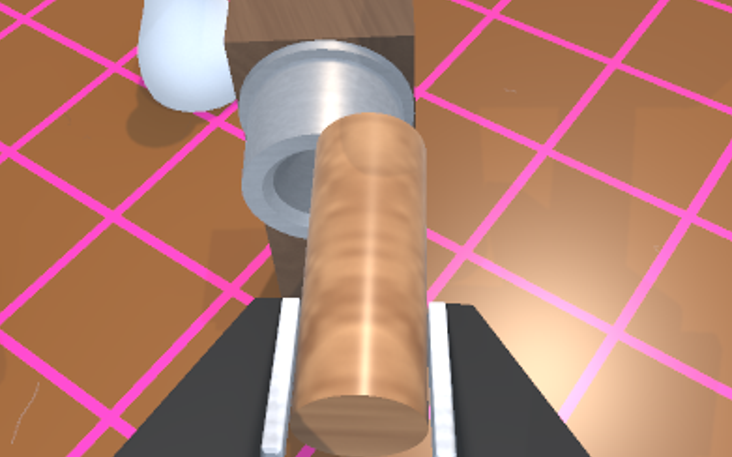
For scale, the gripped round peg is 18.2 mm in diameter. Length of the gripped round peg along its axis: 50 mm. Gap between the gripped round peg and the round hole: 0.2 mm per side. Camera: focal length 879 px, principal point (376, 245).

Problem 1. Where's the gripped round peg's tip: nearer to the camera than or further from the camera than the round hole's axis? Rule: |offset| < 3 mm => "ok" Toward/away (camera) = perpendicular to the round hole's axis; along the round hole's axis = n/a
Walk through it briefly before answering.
Tip at (370, 152), round hole at (324, 191)
Gap along the axis ≈ 2.8 mm
Pushed straight in, it lands at (370, 140)
Its miss has a component of 51.4 px nearer to the camera
Scale that way ≈ 3.85 px/mm
Offset = 51.4 / 3.85 = 13.4 mm
Final answer: nearer

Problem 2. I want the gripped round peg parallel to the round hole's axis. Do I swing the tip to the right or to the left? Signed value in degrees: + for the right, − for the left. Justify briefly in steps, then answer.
Tip at (370, 152)
30 mm back along its center line: (364, 303)
If it were straight, that would be at (372, 306)
The difference has a component of 8.4 px to the left
At about 6.91 px/mm, that's 8.4 / 6.91 = 1.2 mm
Its back end leans asin(1.2 / 30) = 2° that way, so its tip points to the right
Final answer: -2

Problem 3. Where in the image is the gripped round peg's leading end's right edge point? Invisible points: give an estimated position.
(425, 154)

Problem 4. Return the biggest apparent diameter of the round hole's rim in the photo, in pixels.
104

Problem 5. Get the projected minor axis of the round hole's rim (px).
67

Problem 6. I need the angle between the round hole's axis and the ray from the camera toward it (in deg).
50

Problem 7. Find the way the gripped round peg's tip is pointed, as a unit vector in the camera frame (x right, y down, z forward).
[0.03, -0.79, 0.61]

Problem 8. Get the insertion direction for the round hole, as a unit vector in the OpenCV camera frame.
[-0.01, -0.80, 0.59]

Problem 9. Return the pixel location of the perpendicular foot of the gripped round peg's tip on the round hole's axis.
(324, 203)
